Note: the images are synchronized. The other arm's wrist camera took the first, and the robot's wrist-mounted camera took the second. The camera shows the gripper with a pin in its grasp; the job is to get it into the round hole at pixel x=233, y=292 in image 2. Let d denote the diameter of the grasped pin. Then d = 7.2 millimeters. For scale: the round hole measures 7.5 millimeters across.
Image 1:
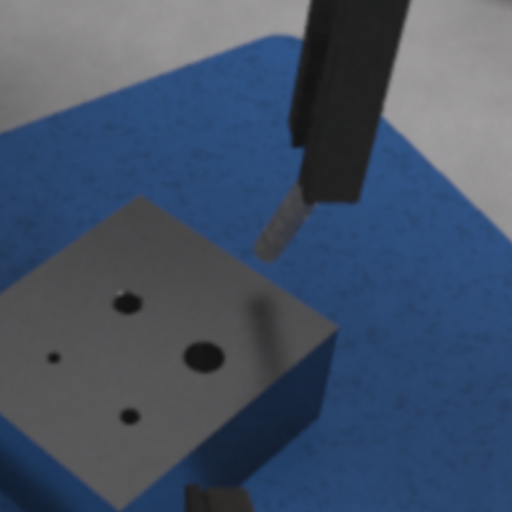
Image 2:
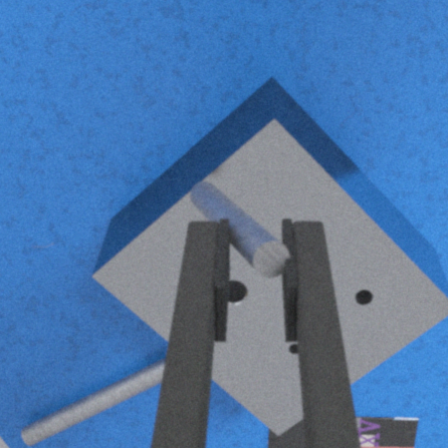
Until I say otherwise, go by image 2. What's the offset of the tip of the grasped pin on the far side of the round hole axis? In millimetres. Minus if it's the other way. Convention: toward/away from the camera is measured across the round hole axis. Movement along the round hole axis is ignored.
-35
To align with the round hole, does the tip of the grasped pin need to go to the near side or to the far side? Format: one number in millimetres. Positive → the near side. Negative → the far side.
-35
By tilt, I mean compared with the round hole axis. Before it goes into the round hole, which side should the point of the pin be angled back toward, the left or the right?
It should be angled back toward the right.
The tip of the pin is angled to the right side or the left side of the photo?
It is angled to the left side.
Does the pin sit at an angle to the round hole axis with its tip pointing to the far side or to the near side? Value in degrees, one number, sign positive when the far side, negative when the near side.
15
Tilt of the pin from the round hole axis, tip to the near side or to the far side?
far side
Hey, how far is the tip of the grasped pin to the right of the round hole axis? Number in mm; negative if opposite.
-10
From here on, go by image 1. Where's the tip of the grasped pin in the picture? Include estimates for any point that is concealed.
(266, 250)
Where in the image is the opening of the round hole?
(127, 302)
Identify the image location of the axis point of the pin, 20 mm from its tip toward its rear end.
(295, 208)
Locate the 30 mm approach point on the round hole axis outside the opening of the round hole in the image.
(129, 215)
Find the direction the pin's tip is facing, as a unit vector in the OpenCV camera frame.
[-0.20, 0.33, 0.92]
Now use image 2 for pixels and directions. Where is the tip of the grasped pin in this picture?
(203, 195)
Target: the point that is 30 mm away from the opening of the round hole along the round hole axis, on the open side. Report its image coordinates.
(230, 354)
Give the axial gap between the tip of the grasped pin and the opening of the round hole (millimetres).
10 mm
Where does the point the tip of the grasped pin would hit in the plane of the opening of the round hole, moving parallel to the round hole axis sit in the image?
(205, 179)
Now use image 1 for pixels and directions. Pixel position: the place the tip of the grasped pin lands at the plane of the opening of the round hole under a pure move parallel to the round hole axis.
(263, 277)
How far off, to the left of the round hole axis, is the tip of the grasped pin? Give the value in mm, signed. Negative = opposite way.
-34
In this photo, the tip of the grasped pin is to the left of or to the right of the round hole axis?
right
